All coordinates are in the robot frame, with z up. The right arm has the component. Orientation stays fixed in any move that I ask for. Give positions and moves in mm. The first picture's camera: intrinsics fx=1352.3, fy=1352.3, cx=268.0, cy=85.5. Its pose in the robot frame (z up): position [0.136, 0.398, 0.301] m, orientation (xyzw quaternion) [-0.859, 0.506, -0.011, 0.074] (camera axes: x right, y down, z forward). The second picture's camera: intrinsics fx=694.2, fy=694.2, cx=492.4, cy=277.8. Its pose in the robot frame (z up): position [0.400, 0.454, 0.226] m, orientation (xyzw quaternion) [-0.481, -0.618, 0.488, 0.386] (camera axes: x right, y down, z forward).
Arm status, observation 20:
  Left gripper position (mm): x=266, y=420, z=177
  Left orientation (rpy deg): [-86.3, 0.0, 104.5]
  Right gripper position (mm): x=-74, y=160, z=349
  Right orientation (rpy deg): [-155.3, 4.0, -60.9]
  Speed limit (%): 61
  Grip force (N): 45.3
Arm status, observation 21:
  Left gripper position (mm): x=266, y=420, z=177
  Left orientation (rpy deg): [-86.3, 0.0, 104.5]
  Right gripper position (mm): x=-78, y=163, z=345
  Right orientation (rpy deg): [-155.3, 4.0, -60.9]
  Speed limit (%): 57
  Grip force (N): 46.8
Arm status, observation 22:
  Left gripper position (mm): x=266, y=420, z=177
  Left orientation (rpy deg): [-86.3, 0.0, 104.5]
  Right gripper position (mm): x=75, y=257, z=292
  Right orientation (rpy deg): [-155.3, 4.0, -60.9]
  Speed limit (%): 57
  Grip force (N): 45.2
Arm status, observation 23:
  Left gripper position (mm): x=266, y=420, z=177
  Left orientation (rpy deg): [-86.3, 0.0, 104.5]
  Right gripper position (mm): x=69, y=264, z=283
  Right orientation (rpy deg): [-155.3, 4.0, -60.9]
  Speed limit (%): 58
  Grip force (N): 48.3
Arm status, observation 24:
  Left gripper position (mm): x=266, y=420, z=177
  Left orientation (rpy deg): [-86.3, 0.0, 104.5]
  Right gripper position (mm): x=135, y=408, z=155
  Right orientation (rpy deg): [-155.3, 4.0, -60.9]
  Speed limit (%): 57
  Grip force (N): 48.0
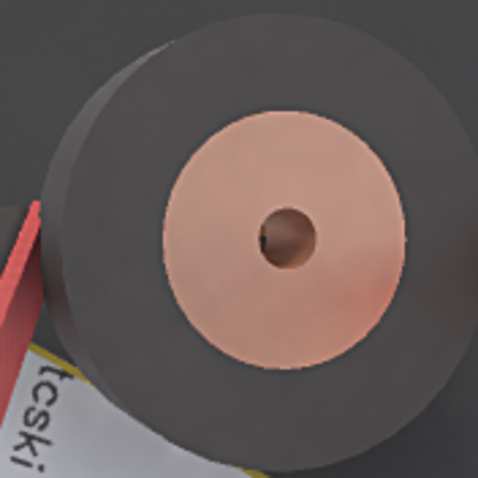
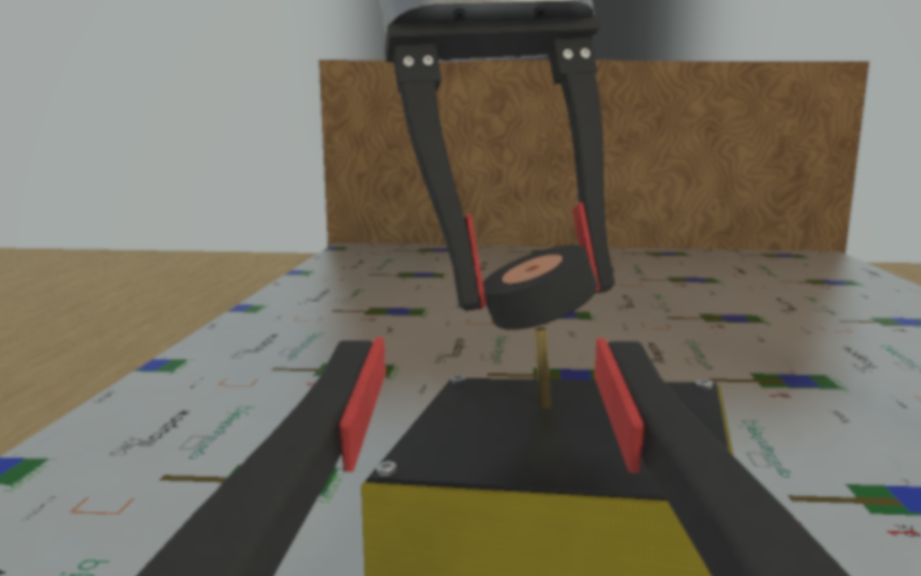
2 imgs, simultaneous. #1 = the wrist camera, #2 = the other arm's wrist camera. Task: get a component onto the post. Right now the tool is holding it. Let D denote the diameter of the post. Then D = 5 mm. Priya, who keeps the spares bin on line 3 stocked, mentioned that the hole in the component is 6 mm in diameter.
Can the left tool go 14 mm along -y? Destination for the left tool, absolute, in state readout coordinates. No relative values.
x=266, y=406, z=177

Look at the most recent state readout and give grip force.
48.0 N
